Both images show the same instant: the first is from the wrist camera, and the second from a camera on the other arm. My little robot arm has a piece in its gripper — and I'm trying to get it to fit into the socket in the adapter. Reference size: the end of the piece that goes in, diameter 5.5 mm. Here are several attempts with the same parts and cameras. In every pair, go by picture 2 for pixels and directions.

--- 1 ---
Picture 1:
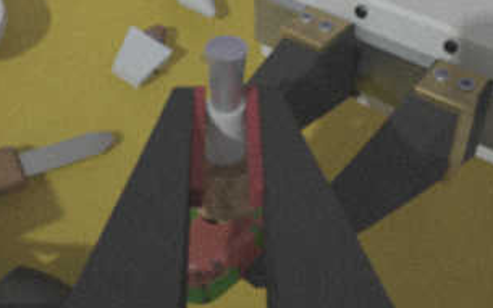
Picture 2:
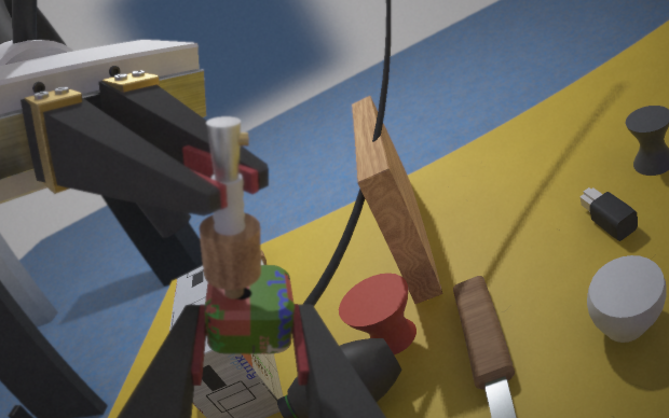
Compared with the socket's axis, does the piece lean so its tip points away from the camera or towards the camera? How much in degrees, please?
2° away
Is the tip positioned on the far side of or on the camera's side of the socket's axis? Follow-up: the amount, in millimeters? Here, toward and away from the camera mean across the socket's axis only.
0.9 mm to the camera's side
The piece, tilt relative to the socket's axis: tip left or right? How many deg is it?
2° right
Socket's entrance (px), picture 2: [241, 293]
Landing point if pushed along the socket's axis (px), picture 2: [233, 295]
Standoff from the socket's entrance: 0.8 mm

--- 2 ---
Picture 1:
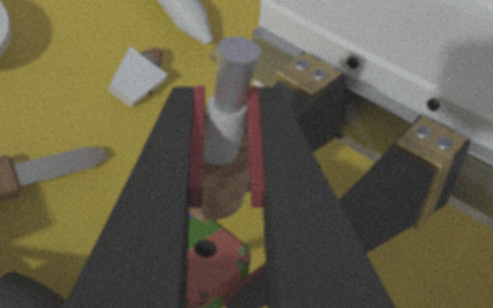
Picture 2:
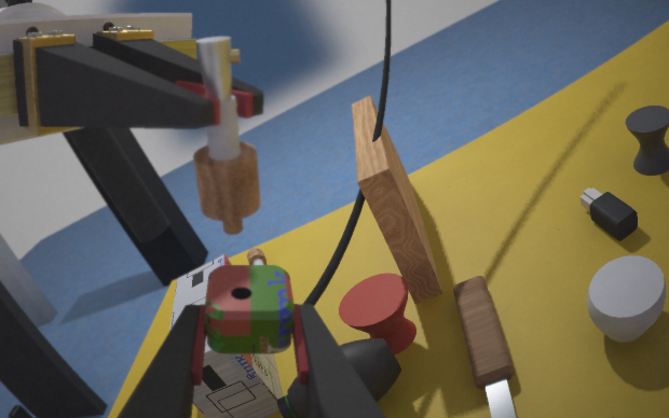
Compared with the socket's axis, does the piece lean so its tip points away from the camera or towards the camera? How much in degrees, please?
4° away
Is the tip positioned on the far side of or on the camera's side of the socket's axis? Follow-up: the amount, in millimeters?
2.6 mm to the far side
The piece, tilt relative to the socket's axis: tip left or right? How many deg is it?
5° right
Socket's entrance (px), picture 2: [241, 293]
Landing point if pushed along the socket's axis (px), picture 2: [234, 288]
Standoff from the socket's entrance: 20.5 mm
